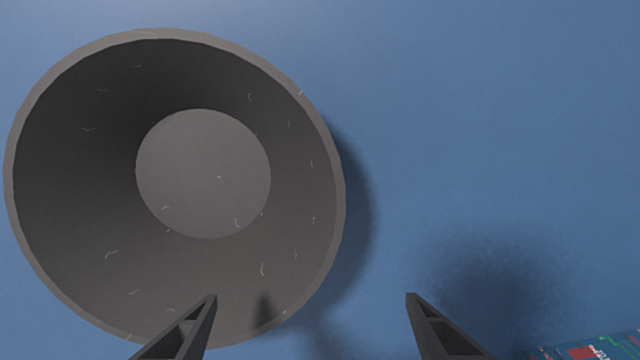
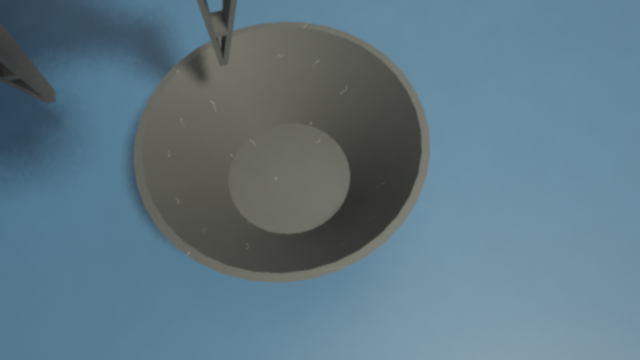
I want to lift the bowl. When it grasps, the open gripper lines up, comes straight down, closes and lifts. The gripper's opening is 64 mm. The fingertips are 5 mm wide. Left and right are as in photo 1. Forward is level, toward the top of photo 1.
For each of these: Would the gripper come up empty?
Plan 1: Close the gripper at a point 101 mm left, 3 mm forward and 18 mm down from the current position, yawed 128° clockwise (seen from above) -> Yes
